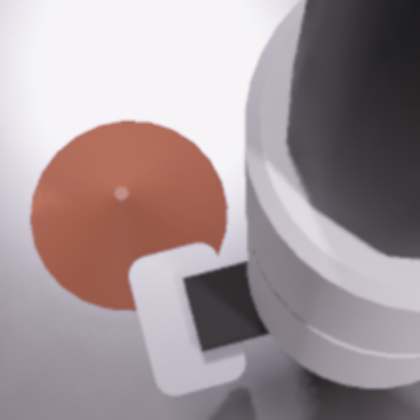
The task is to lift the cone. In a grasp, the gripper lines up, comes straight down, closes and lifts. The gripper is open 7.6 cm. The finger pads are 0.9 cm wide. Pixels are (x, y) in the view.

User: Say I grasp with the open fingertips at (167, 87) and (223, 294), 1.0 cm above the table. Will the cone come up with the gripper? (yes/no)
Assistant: no
